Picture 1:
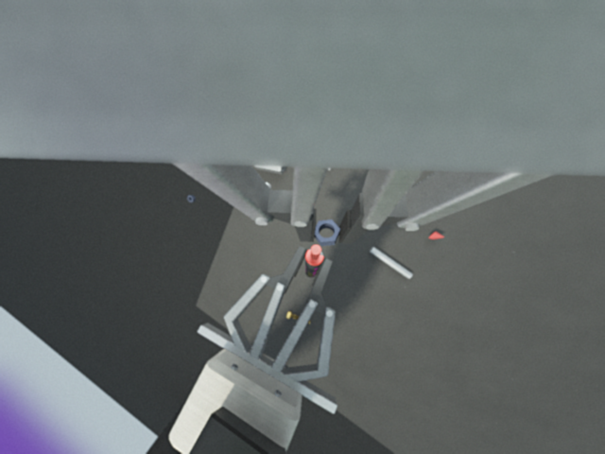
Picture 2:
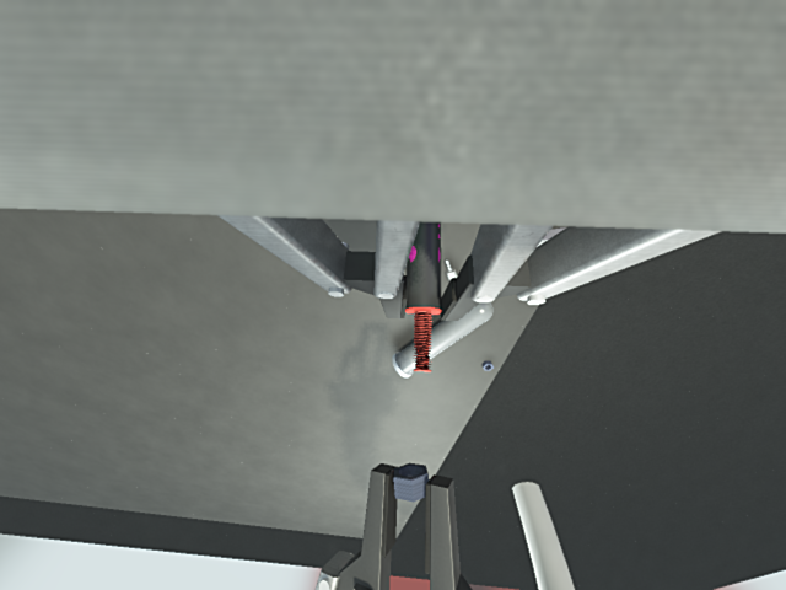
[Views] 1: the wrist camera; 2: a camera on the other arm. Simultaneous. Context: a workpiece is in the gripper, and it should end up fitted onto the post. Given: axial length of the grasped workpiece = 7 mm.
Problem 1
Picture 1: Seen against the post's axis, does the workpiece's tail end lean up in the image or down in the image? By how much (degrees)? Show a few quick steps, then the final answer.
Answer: Leading end at (326, 235)
10 mm back along its center line: (326, 228)
If it were straight, that would be at (328, 229)
The difference has a component of 1.8 px up in the image
At about 1.77 px/mm, that's 1.8 / 1.77 = 1.0 mm
Its tail end leans asin(1.0 / 10) = 6° that way, so its leading end points down in the image
Answer: Up, 6°
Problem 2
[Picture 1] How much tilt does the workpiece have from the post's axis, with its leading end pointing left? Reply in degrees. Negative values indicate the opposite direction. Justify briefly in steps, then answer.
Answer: Leading end at (326, 235)
10 mm back along its center line: (326, 228)
If it were straight, that would be at (328, 229)
The difference has a component of 1.9 px left
At about 1.87 px/mm, that's 1.9 / 1.87 = 1.0 mm
Its tail end leans asin(1.0 / 10) = 6° that way, so its leading end points right
Answer: -6
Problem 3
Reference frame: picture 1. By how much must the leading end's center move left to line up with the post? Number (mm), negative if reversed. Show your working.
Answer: Leading end at (326, 235), post at (316, 249)
Gap along the axis ≈ 36.5 mm
Pushed straight on, it lands at (321, 249)
Its miss has a component of 5.6 px right
Scale that way ≈ 1.33 px/mm
Offset = 5.6 / 1.33 = 4.2 mm
Answer: 4.2
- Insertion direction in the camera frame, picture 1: [0.01, 0.34, 0.94]
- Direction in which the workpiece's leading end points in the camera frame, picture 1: [0.11, 0.43, 0.90]
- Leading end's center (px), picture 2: (410, 470)
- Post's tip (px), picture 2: (422, 371)
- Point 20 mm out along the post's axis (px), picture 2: (421, 424)
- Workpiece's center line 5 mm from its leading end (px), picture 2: (411, 485)
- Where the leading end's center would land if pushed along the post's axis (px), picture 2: (412, 370)
